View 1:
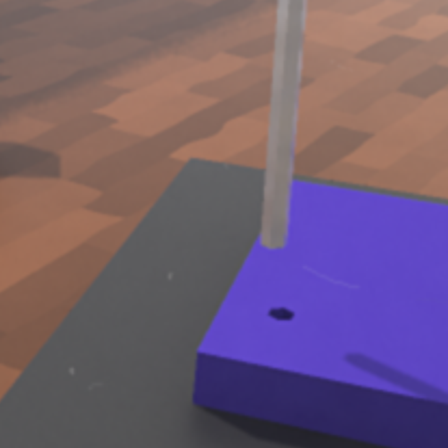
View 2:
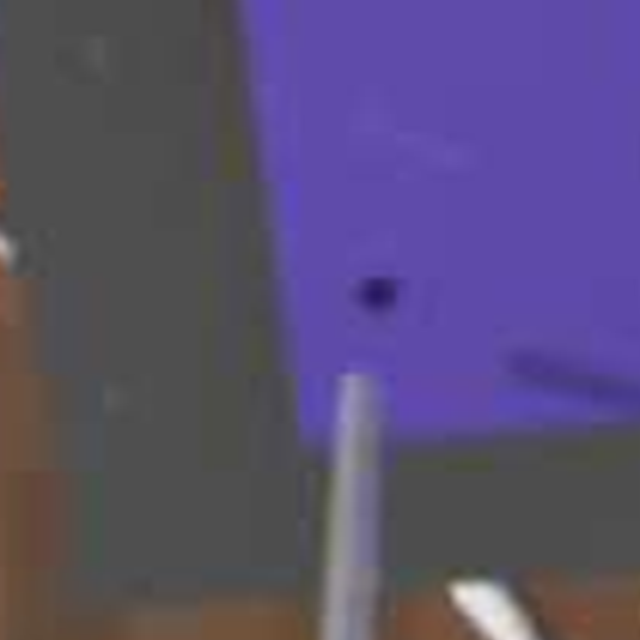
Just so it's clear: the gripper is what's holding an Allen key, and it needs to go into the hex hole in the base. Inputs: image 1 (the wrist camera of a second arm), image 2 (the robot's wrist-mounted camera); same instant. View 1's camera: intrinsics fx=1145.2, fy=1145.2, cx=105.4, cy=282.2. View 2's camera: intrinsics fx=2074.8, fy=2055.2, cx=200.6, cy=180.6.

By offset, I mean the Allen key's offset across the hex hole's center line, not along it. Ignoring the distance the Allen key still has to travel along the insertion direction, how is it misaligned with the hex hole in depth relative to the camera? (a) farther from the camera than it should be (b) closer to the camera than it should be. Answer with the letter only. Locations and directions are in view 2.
a

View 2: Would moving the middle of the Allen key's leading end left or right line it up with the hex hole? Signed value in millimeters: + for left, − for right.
-1.8

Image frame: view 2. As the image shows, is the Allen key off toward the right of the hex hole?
No

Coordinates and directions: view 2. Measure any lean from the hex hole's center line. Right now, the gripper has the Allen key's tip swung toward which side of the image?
Right

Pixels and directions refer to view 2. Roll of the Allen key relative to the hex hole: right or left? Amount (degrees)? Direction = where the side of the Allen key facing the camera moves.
Hard to tell from this view: probably between 1.0° left and 39.0° right. A closer look or another angle would help.

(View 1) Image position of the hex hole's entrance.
(281, 314)

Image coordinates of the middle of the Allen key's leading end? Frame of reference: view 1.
(273, 245)

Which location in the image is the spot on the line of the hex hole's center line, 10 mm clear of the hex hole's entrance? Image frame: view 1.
(289, 247)

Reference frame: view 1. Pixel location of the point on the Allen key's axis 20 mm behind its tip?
(285, 96)

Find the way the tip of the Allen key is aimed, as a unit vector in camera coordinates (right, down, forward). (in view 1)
[-0.01, 0.91, 0.42]

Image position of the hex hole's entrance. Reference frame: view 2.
(380, 294)

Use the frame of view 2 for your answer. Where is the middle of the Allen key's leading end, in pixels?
(361, 389)

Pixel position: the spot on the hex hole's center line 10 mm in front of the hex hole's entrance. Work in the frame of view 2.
(383, 361)

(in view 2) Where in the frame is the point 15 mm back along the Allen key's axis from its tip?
(354, 502)

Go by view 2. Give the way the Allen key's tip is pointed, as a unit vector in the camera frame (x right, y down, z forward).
[0.10, -0.46, 0.88]

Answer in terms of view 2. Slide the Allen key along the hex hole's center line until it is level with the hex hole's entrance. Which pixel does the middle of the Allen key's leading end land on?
(359, 315)

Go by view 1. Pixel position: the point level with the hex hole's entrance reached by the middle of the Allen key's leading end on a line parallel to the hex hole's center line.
(264, 317)

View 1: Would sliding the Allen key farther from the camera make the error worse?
No

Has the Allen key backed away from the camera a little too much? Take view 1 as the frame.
No
